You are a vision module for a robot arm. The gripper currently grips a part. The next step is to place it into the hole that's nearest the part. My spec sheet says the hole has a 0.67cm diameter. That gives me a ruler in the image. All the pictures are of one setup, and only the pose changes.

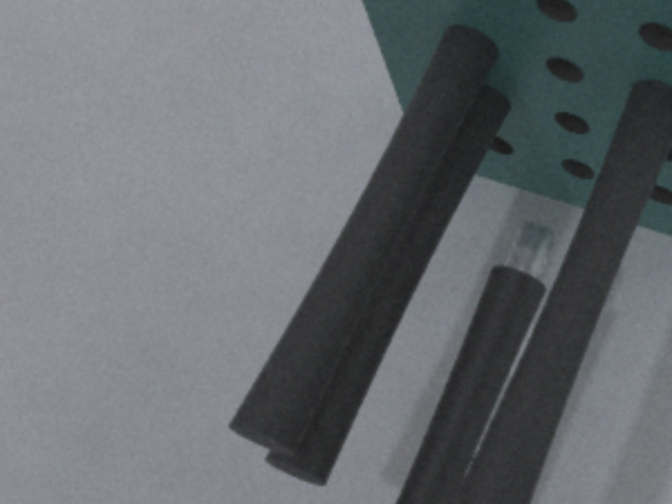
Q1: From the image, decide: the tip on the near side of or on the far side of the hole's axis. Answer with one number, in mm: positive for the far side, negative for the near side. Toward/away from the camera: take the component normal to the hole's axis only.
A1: 1.4

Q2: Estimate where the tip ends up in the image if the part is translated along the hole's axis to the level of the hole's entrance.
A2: (583, 132)

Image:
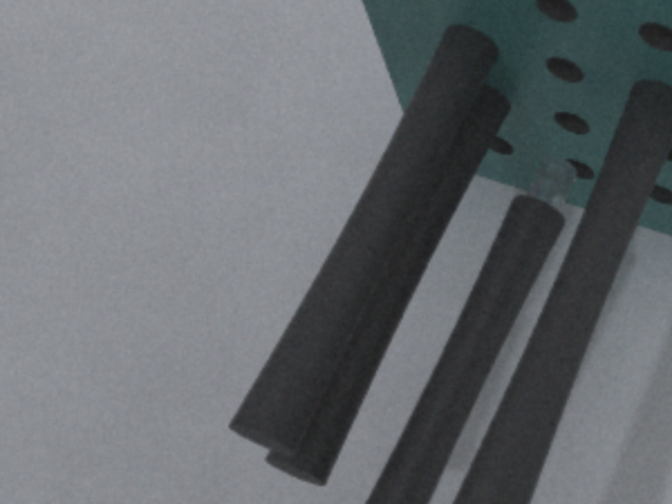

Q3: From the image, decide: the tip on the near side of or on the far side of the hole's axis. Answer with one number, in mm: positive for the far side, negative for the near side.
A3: -0.4

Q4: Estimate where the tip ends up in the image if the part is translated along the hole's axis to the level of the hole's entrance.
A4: (579, 125)

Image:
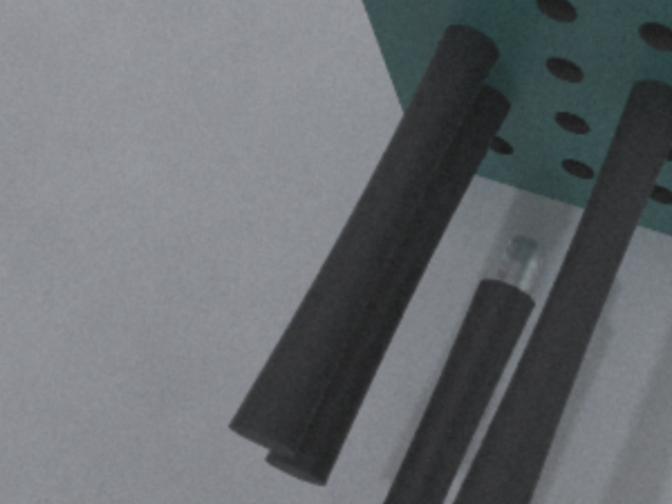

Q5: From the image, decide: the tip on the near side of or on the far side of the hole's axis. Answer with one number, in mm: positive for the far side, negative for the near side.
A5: -0.7

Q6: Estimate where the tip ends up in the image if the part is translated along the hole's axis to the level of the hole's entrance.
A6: (582, 125)

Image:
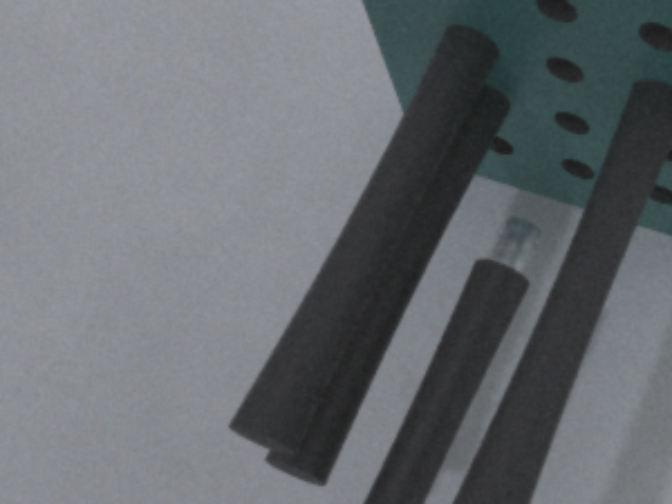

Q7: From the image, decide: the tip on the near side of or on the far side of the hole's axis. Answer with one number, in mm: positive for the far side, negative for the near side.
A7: -0.1

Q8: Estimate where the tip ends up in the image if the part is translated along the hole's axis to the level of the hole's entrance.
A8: (571, 122)

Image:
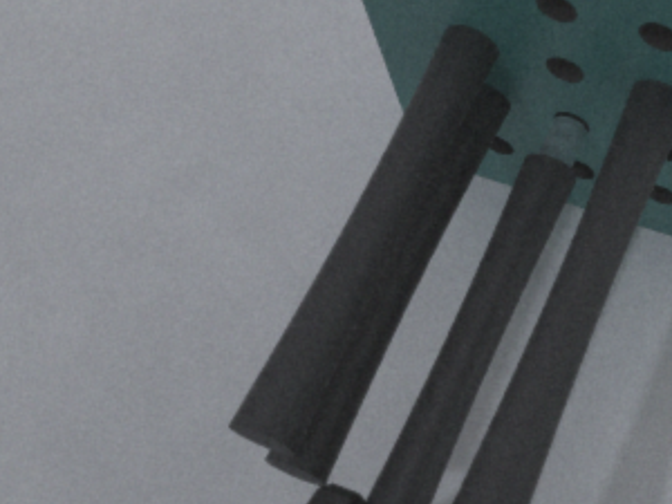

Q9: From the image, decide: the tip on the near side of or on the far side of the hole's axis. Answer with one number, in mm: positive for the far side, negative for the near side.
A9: 0.0

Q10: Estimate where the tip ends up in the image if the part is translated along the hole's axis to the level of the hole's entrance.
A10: (571, 123)

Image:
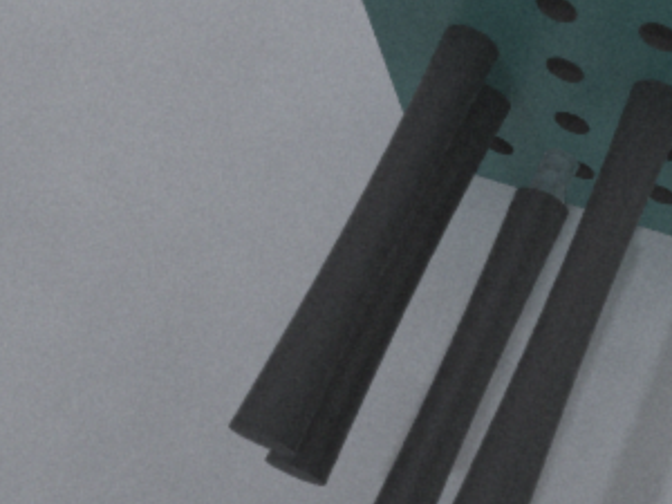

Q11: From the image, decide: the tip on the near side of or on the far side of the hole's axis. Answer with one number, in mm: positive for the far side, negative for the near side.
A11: -1.2

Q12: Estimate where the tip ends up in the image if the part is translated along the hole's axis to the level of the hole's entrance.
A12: (578, 122)

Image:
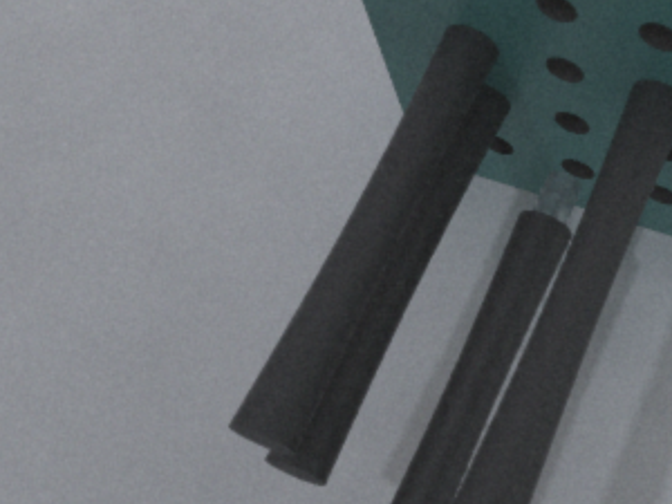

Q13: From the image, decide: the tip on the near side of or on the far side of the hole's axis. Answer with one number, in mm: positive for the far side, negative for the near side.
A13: 1.2

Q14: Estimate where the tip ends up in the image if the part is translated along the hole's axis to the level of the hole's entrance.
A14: (586, 133)
